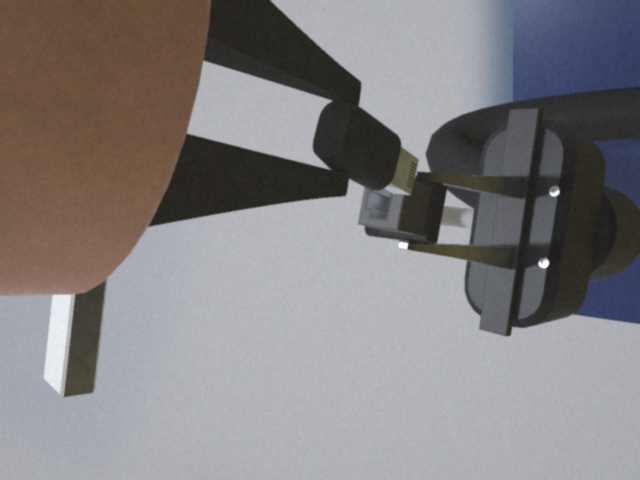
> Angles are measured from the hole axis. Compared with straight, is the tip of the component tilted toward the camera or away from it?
The tip is tilted 2° away from the camera.

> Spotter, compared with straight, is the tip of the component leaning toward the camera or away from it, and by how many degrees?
Away from the camera, 2°

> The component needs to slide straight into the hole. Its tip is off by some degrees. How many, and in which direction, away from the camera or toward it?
2 degrees, away from the camera.

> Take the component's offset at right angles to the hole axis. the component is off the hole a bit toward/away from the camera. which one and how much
toward, 9.6 mm

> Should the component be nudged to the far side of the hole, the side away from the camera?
Yes

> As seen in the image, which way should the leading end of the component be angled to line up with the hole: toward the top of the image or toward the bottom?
top

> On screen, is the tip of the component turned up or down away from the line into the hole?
down

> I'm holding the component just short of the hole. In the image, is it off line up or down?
up

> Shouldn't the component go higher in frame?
No

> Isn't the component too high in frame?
Yes
